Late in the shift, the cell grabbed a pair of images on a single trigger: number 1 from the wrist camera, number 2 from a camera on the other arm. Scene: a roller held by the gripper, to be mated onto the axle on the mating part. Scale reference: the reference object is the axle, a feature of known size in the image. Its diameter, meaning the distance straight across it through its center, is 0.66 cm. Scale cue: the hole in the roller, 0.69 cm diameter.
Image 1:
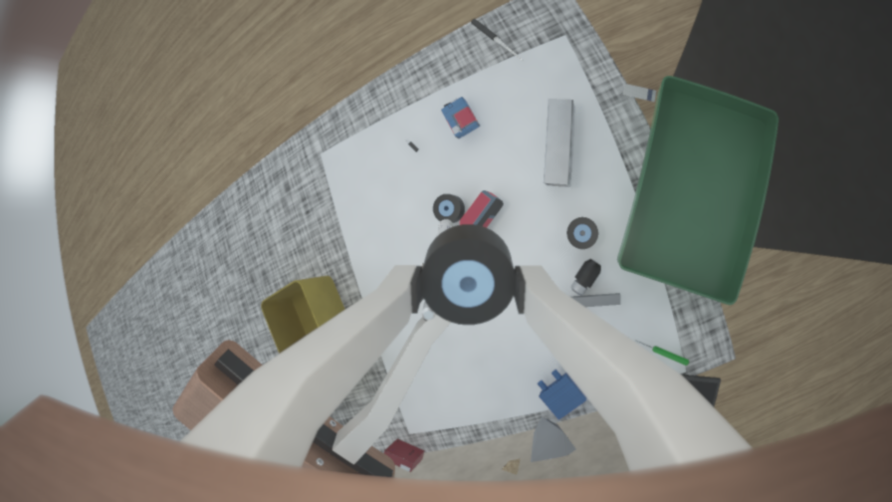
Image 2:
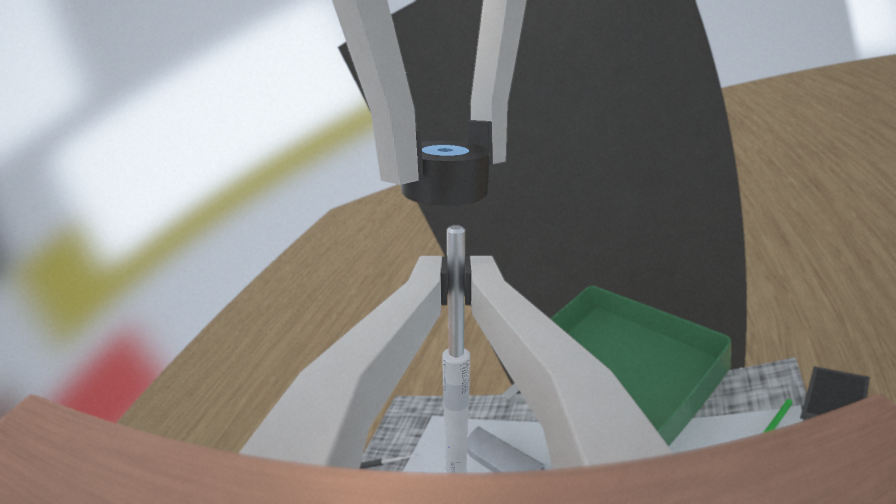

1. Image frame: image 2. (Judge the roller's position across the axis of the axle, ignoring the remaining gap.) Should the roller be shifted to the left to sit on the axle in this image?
No
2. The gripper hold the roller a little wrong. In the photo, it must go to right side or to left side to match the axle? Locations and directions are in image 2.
Right side
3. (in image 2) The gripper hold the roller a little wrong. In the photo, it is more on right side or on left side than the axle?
Left side
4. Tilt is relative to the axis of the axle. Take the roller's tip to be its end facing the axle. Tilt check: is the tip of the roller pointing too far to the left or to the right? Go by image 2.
left
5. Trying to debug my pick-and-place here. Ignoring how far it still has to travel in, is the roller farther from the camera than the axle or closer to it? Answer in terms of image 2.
Farther
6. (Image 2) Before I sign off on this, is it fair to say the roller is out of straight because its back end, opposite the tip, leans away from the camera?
No
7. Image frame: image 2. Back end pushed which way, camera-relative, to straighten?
Away from the camera.
